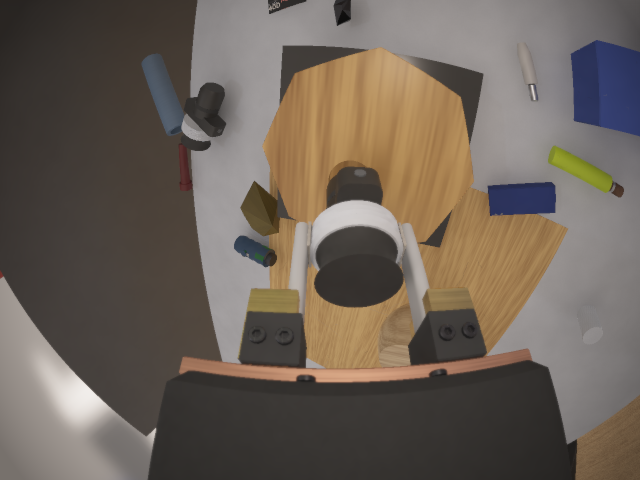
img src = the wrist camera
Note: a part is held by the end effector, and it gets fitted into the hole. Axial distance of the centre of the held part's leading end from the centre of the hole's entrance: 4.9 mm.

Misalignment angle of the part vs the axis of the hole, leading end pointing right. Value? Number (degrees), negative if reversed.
-15

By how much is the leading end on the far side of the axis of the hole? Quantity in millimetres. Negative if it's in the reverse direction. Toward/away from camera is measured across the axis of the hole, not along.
0

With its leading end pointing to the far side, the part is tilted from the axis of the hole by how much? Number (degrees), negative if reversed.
-9
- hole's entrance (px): (350,182)
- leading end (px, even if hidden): (349,185)
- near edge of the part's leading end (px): (356,170)
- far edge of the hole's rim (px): (343,201)
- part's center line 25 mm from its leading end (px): (352,214)
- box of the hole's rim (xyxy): [328, 160, 373, 203]
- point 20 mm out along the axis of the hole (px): (345,195)
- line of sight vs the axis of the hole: 21°
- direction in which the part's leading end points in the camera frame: [0.02, -0.71, 0.71]
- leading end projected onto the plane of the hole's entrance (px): (350,182)
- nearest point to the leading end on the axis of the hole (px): (349,185)
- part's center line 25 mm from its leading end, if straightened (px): (342,203)
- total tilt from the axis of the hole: 18°
